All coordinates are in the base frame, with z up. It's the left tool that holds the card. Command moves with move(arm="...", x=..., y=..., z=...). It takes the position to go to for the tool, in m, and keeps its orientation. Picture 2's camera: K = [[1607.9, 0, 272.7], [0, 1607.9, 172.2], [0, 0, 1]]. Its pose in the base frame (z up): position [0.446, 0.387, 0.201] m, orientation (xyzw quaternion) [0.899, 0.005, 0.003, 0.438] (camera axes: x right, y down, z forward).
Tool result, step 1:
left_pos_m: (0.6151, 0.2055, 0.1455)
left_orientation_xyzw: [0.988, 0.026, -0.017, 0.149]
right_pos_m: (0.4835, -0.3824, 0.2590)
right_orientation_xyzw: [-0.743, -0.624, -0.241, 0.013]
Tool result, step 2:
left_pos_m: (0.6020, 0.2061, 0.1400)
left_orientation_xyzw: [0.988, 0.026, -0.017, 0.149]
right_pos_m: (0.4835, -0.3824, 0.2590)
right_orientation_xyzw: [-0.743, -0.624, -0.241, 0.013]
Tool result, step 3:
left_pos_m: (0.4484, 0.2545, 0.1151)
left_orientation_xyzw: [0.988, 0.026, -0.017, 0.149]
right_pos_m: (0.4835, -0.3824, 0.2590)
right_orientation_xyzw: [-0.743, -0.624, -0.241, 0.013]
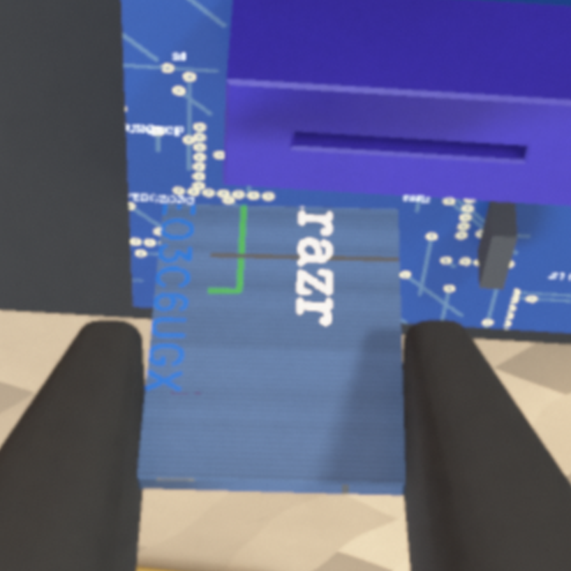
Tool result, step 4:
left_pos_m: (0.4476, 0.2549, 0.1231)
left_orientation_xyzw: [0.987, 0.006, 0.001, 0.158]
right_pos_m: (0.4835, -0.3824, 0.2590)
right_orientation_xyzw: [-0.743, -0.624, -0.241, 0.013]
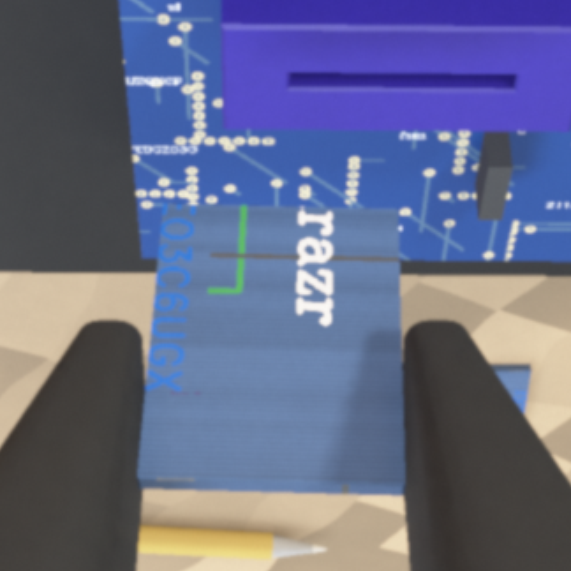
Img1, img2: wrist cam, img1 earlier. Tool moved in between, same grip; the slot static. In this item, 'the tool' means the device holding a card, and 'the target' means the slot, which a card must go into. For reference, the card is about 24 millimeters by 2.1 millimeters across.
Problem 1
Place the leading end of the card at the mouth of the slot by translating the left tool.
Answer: move(arm="left", x=0.4607, y=0.2577, z=0.1078)

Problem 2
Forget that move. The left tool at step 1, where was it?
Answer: (0.6151, 0.2055, 0.1455)

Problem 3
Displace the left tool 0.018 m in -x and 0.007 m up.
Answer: move(arm="left", x=0.4296, y=0.2549, z=0.1301)
